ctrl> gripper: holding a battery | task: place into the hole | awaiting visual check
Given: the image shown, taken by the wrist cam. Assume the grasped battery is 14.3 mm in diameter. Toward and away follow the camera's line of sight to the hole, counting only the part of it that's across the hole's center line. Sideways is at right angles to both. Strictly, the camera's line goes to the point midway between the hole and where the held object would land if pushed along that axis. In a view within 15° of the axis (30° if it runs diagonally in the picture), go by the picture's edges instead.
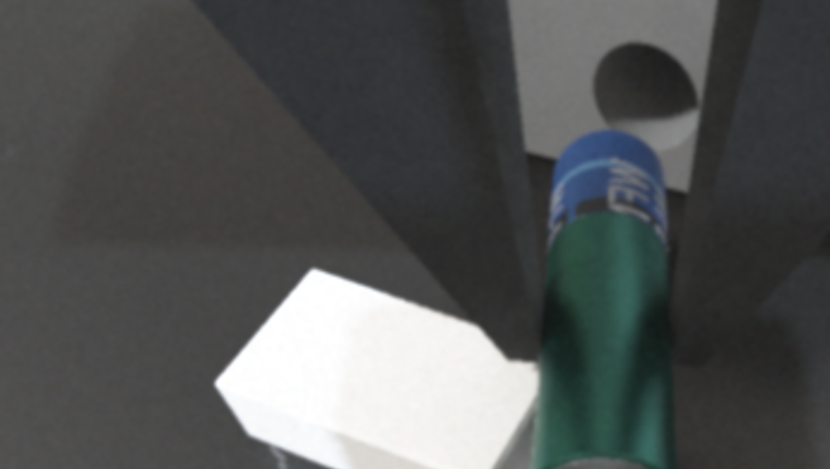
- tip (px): (609, 180)
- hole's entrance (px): (645, 99)
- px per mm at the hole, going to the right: 7.4
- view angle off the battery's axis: 34.4°
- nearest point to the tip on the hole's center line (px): (600, 177)
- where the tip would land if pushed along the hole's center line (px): (653, 101)
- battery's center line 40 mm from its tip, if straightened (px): (476, 415)
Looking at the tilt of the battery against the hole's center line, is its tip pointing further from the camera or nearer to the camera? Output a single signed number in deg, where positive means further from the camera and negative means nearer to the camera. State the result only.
+12.2
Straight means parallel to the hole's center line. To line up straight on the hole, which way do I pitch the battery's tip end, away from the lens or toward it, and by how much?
Toward the lens, 12.2°
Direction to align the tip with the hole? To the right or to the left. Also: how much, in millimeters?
left, 1.2 mm
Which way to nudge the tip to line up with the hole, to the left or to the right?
left
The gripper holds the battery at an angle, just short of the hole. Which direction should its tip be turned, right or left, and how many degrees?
Right, 16.4 degrees
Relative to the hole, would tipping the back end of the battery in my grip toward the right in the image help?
No
